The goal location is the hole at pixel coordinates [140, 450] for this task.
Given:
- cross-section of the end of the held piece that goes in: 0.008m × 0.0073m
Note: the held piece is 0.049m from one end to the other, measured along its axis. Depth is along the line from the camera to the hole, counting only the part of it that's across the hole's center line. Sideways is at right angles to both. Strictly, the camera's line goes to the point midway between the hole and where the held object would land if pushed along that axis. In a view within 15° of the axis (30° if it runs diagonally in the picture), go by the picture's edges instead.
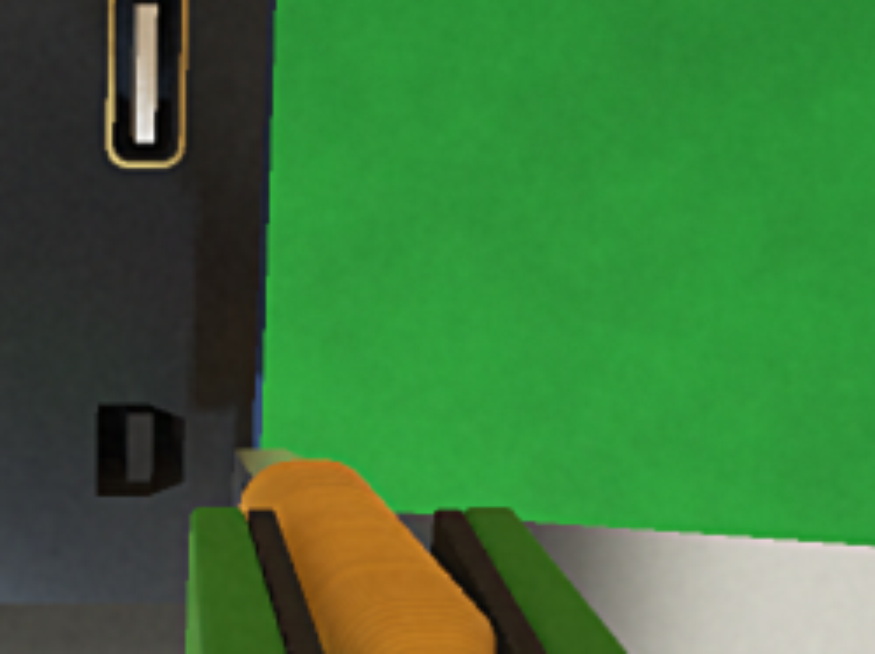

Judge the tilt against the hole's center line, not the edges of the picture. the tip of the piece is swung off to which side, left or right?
left
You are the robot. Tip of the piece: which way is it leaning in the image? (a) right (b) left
b
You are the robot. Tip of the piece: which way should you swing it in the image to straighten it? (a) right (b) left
a
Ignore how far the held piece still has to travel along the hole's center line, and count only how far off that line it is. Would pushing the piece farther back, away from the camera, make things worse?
Yes
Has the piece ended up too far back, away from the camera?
Yes
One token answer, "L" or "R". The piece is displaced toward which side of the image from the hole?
R
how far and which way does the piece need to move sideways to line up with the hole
10 mm left
